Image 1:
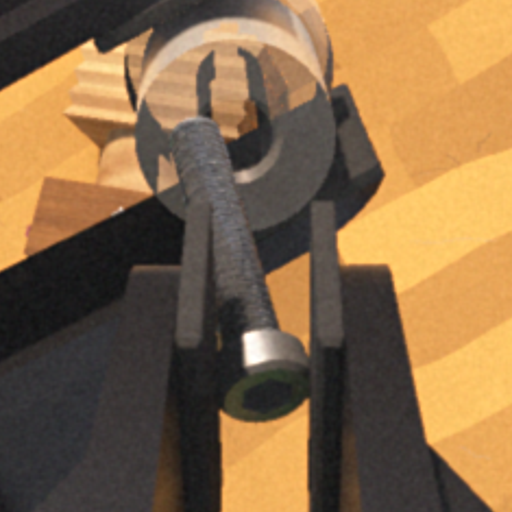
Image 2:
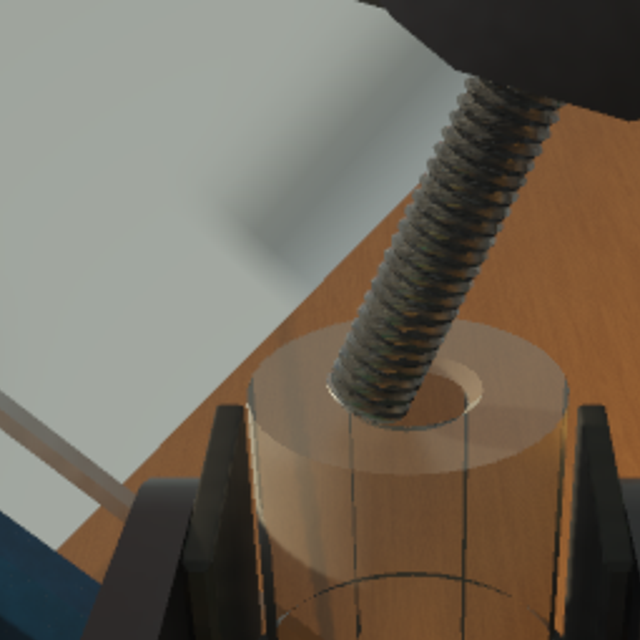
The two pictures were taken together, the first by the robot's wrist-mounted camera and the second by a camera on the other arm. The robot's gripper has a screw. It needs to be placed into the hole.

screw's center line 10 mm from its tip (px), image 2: (461, 202)
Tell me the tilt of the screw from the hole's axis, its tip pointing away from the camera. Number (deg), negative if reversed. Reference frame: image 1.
-23
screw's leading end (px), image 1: (194, 136)
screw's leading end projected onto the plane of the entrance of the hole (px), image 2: (366, 414)
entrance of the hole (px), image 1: (235, 139)
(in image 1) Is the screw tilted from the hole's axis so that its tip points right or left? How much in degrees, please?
left, 9 degrees
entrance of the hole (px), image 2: (408, 388)
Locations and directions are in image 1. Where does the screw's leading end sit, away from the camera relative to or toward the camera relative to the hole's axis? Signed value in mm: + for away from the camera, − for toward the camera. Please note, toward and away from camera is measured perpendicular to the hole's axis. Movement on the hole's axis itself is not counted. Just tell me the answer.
-0.7
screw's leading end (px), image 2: (365, 397)
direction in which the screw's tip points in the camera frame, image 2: [-0.41, 0.71, 0.56]
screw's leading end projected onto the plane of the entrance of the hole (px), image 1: (194, 132)
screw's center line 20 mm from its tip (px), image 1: (253, 345)
